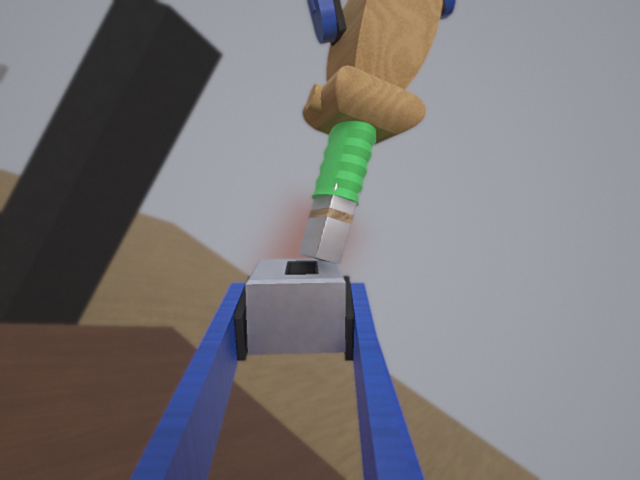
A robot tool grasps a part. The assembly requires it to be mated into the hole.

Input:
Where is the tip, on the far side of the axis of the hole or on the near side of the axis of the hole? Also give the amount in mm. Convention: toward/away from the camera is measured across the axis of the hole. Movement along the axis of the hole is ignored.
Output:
0.6 mm to the far side
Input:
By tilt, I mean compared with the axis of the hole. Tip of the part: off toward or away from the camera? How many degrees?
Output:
Toward, 12°
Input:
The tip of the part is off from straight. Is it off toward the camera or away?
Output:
toward
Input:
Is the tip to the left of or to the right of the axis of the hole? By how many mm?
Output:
4.4 mm right
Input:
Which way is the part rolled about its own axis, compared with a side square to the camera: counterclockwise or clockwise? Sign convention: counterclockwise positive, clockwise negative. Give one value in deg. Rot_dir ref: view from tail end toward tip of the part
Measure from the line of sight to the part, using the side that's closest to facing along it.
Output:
18
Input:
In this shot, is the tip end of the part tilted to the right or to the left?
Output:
It's tilted to the left.
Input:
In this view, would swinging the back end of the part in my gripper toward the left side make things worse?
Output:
No
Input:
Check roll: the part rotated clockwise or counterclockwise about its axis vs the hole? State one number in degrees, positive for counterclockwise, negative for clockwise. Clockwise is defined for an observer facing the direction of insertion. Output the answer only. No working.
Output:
15
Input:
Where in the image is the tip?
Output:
(318, 258)
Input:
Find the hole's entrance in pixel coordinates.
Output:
(301, 267)
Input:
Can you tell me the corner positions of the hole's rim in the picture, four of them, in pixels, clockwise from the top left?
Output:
(289, 261), (315, 260), (316, 274), (286, 274)
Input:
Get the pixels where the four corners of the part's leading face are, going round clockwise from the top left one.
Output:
(299, 254), (315, 257), (339, 264), (320, 260)
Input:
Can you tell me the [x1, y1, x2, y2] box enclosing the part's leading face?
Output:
[299, 254, 339, 264]
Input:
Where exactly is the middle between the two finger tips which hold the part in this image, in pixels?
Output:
(386, 29)
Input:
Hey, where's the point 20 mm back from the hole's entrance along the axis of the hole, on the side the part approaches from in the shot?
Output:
(300, 191)
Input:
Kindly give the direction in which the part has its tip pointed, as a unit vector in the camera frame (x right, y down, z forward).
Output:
[-0.26, 0.96, -0.08]
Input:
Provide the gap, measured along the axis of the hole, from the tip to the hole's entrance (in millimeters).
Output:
2.0
